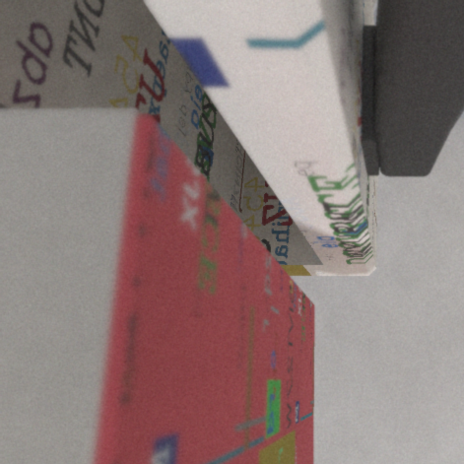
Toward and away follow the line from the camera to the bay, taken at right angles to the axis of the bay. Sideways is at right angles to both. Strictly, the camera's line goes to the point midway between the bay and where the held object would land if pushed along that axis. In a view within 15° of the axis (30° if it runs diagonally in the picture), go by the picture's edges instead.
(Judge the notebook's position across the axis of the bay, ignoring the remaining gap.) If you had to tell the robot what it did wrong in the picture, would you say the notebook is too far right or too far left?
I'd say it's too far right.
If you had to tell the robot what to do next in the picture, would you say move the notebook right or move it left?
I'd say move it left.
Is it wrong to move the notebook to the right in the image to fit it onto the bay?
Yes
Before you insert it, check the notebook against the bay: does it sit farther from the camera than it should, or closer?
Farther
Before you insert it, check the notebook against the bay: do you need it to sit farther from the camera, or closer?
Closer
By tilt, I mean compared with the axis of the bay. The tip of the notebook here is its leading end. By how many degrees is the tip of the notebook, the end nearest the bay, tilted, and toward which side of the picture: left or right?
2° to the left
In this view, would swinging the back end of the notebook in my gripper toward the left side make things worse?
No
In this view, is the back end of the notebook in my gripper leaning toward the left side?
No
